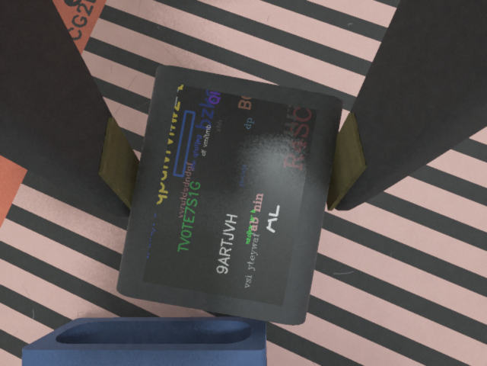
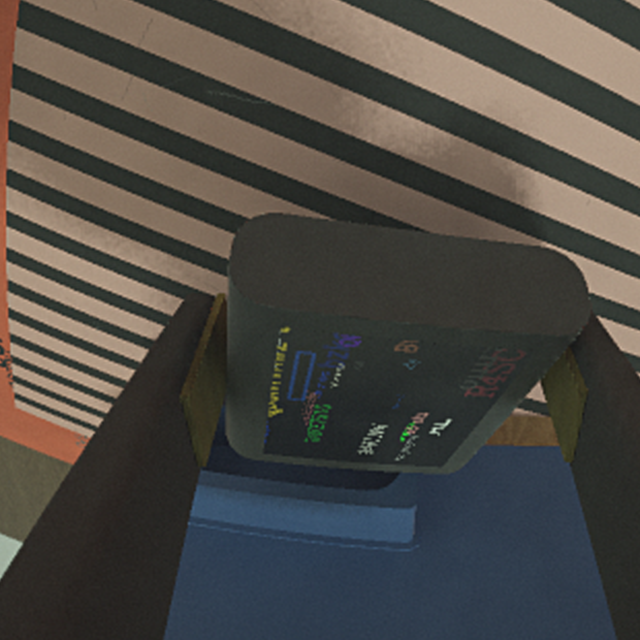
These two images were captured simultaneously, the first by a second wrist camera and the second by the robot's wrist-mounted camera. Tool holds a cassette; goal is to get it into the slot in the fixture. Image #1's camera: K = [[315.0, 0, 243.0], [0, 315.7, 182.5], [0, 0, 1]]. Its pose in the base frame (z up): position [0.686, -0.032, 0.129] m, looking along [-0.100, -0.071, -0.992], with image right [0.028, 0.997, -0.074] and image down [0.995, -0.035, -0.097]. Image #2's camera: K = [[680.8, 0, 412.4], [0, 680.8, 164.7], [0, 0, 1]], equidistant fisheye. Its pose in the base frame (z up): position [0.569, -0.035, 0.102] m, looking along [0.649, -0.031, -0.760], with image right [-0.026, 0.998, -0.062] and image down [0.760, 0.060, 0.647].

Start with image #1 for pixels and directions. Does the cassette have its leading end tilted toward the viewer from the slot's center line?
no

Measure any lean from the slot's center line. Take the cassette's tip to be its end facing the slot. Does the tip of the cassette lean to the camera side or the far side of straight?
It leans to the far side, by 7°.

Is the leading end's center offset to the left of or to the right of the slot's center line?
right

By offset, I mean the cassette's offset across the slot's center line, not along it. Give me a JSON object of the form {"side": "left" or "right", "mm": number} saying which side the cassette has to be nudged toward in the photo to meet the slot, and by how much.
{"side": "left", "mm": 17.0}

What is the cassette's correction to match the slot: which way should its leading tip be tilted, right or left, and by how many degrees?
Right, 11 degrees

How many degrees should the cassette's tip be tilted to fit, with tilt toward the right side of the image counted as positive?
11°

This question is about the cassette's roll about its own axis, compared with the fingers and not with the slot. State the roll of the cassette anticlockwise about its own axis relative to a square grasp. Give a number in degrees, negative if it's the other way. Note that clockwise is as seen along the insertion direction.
-1

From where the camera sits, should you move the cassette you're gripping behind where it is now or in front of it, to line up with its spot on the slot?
Behind

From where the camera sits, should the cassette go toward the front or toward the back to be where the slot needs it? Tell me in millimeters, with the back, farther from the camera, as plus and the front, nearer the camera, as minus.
+3.3 mm

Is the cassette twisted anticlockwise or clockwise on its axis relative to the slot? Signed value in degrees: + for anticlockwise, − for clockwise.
+6

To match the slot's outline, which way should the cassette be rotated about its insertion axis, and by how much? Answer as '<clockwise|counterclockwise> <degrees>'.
clockwise 6

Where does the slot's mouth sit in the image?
x=156, y=331

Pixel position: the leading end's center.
x=212, y=300

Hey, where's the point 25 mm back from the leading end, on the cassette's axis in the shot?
x=226, y=220

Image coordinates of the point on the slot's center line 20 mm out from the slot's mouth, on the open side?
x=156, y=264

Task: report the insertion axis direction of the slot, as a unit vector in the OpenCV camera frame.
[0.03, 0.99, -0.10]

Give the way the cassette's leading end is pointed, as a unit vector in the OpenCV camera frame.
[-0.18, 0.98, -0.01]

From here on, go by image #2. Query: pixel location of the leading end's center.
x=351, y=434

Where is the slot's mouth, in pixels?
x=282, y=446

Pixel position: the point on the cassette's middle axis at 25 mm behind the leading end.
x=370, y=389

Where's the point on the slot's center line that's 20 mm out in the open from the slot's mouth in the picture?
x=270, y=407

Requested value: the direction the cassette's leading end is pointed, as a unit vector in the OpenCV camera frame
[-0.23, 0.68, 0.69]

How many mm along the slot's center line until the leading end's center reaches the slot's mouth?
8.7 mm

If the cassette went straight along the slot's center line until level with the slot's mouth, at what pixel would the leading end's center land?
x=352, y=449

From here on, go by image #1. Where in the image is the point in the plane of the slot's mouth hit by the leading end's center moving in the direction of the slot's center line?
x=212, y=329
